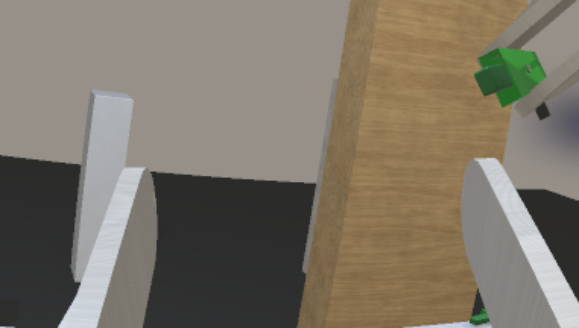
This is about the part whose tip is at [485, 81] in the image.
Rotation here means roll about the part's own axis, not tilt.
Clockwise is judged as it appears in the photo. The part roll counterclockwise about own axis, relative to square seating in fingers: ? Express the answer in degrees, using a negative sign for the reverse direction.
-14
